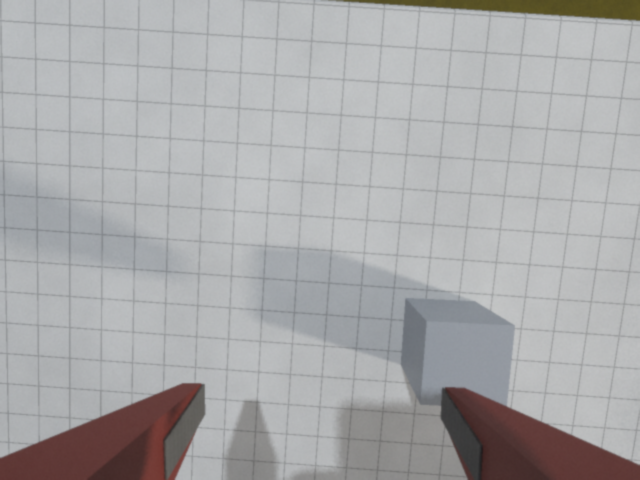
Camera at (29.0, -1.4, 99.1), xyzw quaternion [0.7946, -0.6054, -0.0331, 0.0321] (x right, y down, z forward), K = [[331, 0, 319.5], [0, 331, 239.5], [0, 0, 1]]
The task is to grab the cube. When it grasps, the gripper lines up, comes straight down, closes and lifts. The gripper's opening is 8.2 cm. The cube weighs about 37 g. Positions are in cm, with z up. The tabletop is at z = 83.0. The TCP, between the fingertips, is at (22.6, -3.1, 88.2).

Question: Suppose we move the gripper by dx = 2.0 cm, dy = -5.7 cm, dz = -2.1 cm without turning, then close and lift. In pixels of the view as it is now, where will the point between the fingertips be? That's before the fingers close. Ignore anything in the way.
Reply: (470, 361)

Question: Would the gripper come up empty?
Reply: No.
